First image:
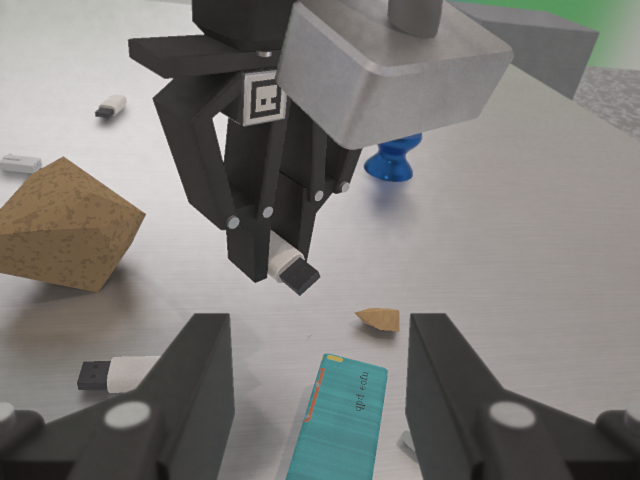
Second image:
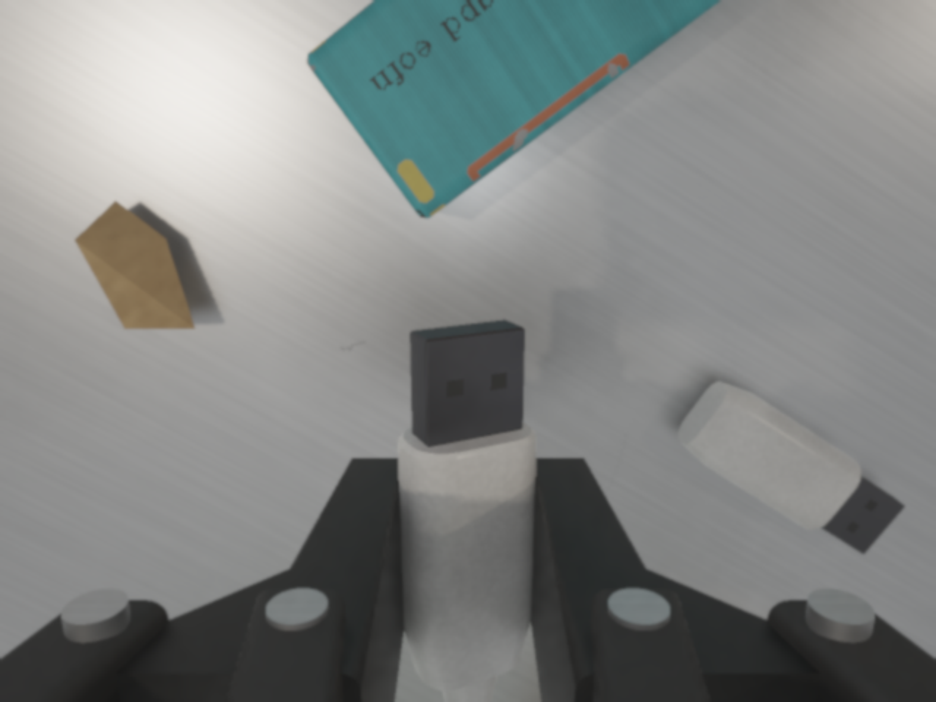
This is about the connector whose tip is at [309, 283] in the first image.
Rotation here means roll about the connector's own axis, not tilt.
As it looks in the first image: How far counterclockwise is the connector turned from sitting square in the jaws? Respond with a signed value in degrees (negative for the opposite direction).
+26.7
